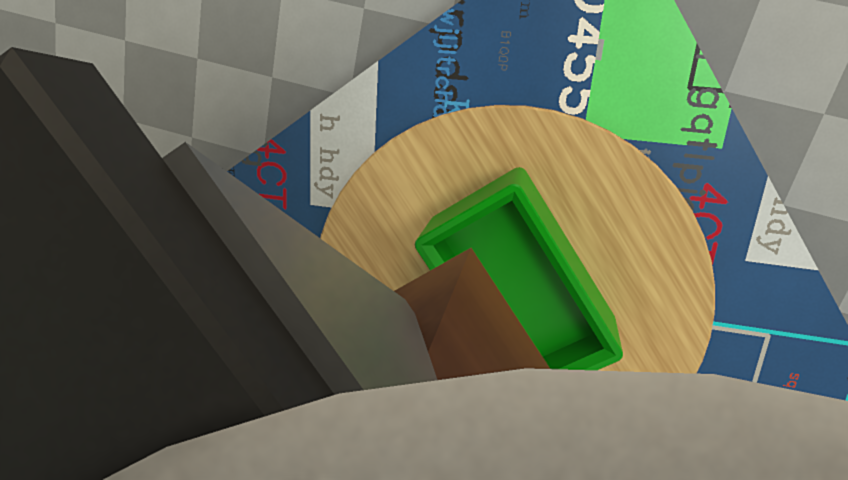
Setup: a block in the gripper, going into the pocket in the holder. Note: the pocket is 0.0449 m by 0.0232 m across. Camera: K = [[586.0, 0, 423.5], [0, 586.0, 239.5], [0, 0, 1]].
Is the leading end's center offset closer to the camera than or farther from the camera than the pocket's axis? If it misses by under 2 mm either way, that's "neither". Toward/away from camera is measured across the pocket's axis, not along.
Closer
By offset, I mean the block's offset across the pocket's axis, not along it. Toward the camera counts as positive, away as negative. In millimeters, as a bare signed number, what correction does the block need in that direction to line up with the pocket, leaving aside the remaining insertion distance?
-4
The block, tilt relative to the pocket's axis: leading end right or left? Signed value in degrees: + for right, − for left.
0
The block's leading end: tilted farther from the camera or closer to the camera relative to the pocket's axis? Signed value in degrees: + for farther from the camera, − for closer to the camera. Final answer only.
0
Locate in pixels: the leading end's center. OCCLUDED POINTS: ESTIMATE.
(487, 353)
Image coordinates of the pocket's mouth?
(517, 300)
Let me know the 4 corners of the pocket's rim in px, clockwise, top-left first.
(431, 248), (511, 202), (604, 352), (523, 388)
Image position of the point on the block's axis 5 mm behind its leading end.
(484, 366)
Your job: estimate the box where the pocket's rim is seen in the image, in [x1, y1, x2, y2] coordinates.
[431, 202, 604, 388]
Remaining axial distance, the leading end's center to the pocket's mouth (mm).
36 mm
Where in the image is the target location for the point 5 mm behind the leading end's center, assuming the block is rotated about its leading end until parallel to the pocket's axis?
(484, 366)
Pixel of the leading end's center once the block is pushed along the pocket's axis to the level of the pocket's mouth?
(502, 282)
